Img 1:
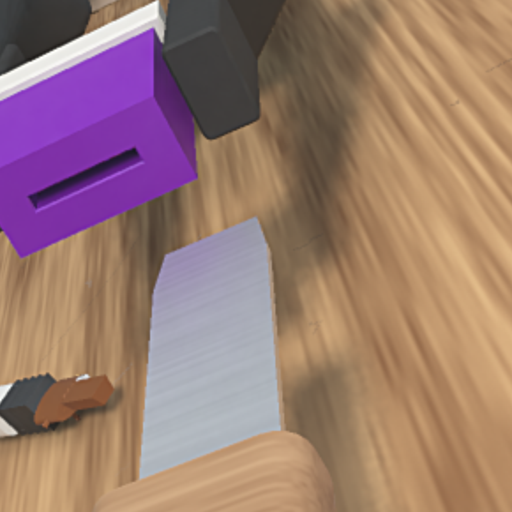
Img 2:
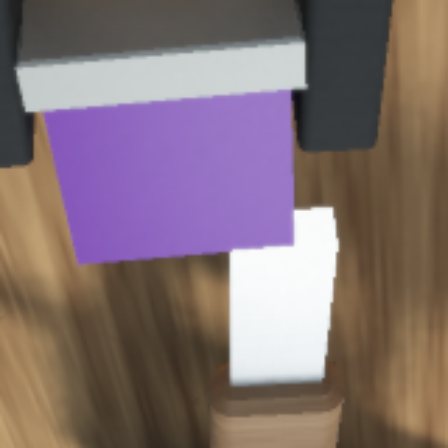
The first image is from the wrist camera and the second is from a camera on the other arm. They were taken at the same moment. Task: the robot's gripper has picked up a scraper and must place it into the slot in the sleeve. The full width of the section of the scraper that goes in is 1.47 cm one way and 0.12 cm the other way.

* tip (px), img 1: (211, 237)
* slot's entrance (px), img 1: (84, 179)
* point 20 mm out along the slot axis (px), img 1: (75, 252)
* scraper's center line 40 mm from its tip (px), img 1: (211, 450)
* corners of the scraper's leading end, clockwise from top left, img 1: (165, 255), (256, 216), (258, 220), (167, 258)
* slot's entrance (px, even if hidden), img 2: (183, 214)
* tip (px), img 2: (286, 208)
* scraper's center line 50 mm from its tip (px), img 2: (275, 396)
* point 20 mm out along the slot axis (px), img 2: (195, 307)
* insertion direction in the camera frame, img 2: [-0.04, -0.69, -0.72]
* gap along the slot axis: 12 mm
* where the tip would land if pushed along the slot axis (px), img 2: (284, 149)
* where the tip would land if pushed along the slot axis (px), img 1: (207, 195)
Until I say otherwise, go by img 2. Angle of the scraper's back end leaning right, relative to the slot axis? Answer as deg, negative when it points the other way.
-3
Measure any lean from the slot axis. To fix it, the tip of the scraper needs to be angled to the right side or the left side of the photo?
It needs to be angled to the left side.
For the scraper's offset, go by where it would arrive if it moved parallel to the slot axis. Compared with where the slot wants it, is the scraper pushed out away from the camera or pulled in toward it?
Pushed out
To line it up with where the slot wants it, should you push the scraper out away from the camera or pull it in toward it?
Pull in
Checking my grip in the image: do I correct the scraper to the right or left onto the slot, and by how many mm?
Left, 13 mm
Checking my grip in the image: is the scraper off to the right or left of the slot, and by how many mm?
Right, 13 mm
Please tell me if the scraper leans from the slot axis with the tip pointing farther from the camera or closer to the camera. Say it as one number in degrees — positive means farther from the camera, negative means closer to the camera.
-1
